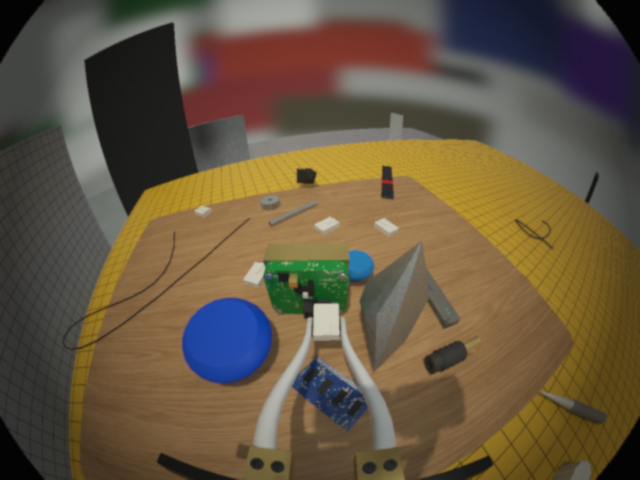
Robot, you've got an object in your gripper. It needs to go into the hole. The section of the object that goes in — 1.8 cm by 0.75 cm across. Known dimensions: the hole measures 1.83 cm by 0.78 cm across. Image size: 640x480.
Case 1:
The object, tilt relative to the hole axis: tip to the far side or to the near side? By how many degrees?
0 degrees
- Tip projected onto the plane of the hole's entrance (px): (326, 306)
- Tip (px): (326, 306)
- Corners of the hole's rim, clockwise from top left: (305, 312), (328, 312), (328, 317), (306, 317)
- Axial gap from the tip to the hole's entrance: 0.2 mm
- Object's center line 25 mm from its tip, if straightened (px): (326, 335)
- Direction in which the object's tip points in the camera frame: [0.02, -0.63, 0.78]
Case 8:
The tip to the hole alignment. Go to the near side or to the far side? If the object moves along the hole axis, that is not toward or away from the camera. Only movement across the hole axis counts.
Far side
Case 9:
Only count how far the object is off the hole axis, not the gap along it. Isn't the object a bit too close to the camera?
Yes
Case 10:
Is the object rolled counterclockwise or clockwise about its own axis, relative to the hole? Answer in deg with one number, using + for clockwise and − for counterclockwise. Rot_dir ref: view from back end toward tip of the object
0
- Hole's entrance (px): (317, 315)
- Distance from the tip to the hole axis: 15.4 mm
